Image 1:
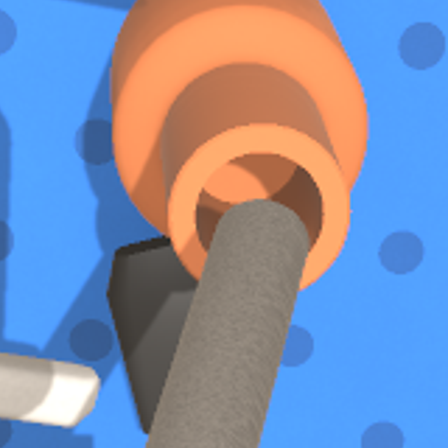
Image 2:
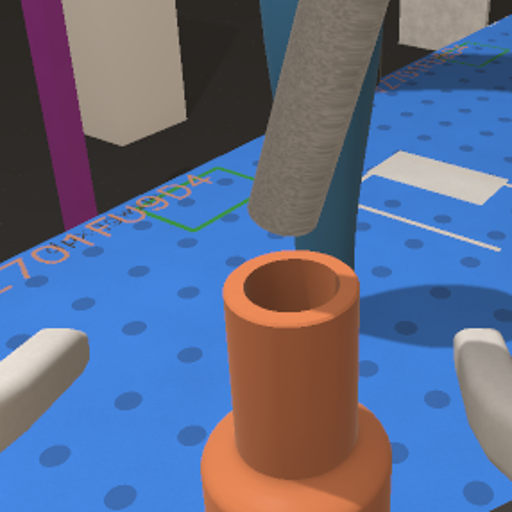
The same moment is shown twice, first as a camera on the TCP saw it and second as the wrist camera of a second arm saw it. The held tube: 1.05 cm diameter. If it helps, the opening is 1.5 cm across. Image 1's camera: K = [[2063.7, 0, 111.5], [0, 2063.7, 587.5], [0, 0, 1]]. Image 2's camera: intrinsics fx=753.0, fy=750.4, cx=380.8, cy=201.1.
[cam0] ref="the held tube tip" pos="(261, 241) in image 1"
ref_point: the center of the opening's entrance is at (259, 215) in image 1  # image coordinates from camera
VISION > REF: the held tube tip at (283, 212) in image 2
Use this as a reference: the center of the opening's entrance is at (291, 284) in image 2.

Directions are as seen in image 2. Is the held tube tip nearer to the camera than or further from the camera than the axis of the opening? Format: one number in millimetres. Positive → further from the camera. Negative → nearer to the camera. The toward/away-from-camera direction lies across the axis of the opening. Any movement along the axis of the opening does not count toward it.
-0.8

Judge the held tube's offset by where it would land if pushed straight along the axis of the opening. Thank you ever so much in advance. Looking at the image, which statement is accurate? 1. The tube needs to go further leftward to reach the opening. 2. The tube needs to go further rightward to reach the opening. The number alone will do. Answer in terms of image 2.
2

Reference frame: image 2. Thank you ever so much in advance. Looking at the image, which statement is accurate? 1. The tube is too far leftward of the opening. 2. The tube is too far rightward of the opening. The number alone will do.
1

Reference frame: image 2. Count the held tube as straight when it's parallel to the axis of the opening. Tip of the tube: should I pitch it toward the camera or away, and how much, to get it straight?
Toward, 10°

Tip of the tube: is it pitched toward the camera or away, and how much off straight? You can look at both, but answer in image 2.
Away, 10°

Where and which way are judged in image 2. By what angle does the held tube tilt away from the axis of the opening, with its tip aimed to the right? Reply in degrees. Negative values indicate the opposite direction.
-14

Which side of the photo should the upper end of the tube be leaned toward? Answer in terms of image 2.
The left.

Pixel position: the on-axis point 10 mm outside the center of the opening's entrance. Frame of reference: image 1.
(265, 242)

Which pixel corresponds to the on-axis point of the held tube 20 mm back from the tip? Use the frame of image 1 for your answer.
(233, 340)

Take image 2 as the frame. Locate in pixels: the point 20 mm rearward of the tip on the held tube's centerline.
(316, 97)

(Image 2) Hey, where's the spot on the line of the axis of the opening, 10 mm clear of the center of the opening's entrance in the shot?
(290, 228)

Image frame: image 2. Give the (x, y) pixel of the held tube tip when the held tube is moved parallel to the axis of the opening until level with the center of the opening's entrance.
(285, 287)

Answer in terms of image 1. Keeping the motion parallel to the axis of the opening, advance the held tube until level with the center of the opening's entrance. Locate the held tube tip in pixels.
(253, 206)
